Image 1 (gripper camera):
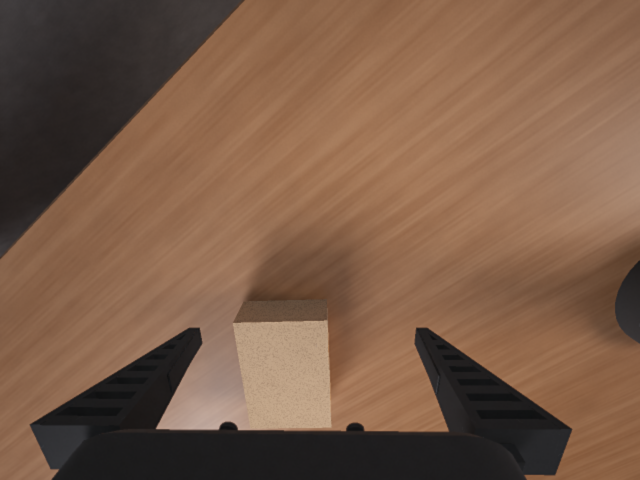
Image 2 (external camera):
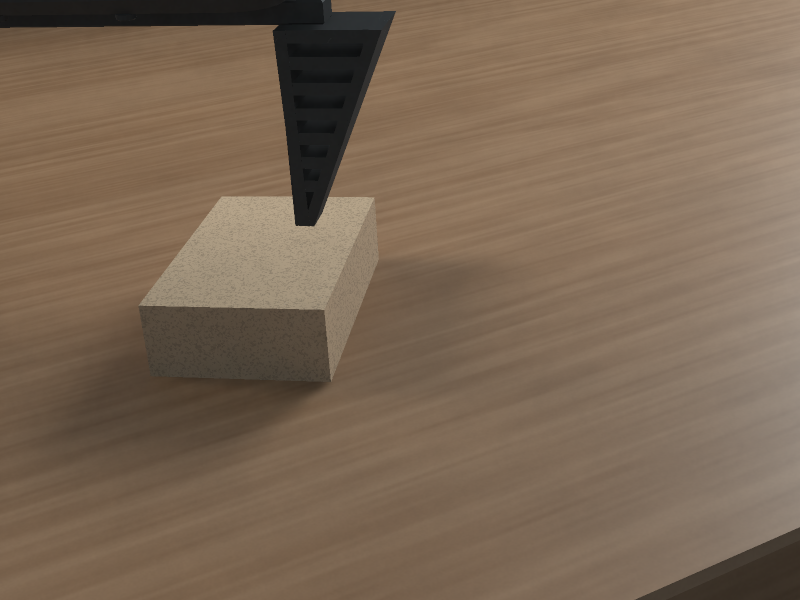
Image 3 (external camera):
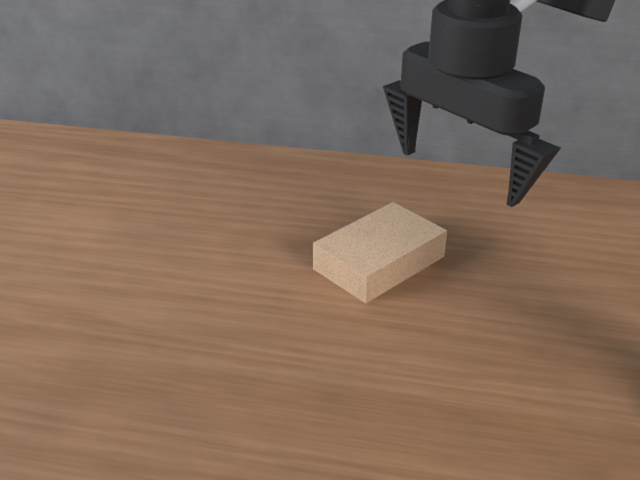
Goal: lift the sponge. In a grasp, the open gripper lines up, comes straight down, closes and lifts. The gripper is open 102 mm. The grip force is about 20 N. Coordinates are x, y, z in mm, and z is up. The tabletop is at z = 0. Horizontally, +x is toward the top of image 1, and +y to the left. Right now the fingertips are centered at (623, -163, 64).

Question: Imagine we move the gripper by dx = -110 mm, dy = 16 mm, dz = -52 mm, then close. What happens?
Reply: It's held firmly, and lifts cleanly.

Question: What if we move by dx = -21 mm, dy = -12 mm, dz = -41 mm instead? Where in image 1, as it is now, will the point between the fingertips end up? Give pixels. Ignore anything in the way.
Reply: (331, 322)

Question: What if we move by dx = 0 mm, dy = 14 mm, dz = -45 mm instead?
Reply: (289, 288)

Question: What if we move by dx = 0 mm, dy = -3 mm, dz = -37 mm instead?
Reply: (316, 295)

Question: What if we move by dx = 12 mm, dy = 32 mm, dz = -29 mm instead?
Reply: (252, 283)

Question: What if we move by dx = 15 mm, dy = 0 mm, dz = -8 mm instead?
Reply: (307, 299)

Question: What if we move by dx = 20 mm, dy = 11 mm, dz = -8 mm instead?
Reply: (283, 289)

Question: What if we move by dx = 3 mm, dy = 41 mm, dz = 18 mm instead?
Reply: (205, 357)

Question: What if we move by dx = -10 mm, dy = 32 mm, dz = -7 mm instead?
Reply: (246, 341)
